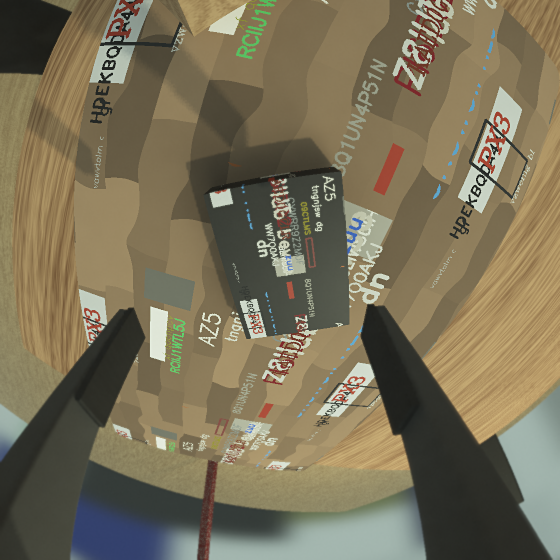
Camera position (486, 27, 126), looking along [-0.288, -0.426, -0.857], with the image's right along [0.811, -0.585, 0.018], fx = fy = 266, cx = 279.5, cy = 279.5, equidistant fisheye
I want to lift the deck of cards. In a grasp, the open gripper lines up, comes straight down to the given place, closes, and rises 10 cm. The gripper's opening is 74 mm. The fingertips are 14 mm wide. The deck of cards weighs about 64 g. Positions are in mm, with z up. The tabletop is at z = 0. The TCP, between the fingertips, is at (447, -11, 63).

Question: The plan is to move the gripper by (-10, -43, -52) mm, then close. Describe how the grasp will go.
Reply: It's held firmly, and lifts cleanly.

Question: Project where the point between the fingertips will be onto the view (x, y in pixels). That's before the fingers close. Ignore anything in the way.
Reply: (289, 318)

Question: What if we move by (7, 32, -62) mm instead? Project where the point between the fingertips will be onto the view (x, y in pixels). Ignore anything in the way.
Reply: (228, 188)

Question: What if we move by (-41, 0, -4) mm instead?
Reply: (170, 361)

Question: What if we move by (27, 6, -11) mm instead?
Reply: (306, 246)

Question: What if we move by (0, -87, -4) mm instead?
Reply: (357, 417)

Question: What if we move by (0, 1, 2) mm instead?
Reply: (244, 326)

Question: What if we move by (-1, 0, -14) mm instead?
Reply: (248, 299)

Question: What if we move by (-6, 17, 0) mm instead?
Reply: (196, 296)

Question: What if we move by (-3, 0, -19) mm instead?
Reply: (245, 293)
